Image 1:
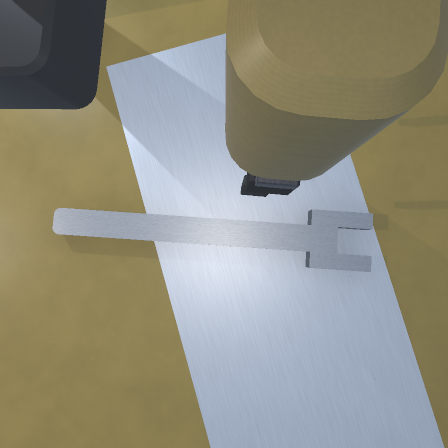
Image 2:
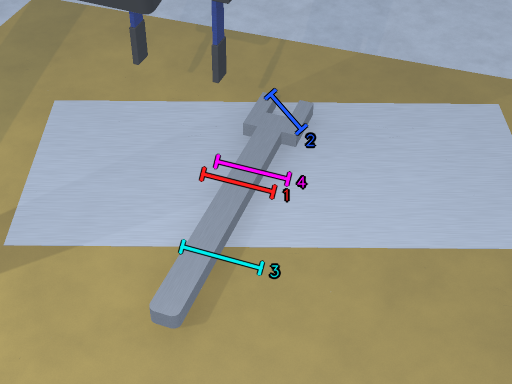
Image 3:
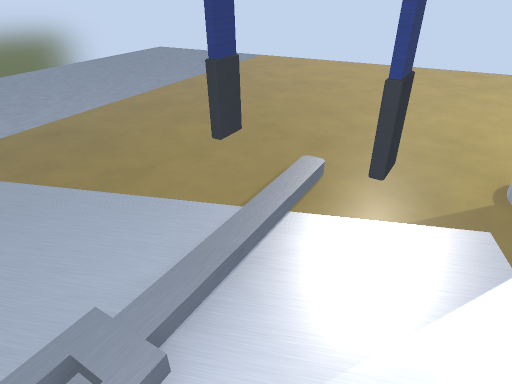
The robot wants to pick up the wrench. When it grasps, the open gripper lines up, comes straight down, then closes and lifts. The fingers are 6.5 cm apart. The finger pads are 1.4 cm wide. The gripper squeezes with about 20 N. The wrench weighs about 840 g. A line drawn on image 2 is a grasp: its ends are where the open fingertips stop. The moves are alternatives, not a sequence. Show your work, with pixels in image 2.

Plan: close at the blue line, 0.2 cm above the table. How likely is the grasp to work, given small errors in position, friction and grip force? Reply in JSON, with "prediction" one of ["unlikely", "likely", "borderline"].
Open fingertips: (270, 94) and (301, 129)
Way in: a finger hits the wrench at (297, 124).
Answer: {"prediction": "unlikely"}

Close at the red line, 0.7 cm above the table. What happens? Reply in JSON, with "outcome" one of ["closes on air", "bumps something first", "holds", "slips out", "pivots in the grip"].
Open fingertips: (202, 174) and (273, 191)
Way in: clear.
The fingers overlap it by 0.7 cm from their tips.
Width at the pads: 2.3 cm
Once gripped, the pads press on it head-on.
Weight: about 840 g
Center of mass: (240, 184), 0.1 cm horizontally from the middle of where it's gripped
The pads can hold that.
Answer: {"outcome": "holds"}
